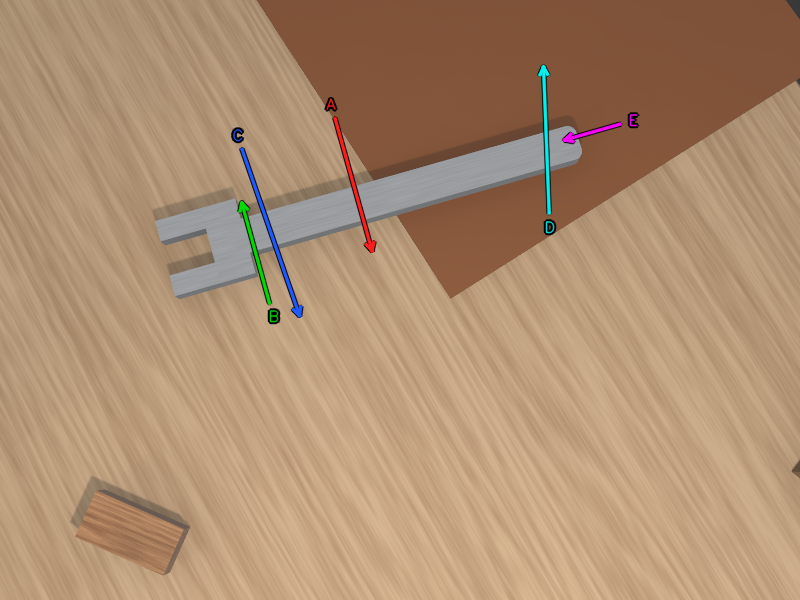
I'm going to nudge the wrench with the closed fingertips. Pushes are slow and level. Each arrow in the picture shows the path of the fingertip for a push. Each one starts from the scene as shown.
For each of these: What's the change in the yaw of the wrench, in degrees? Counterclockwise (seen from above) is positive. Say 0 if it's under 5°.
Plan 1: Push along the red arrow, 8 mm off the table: -21
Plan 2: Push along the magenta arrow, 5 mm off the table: 0
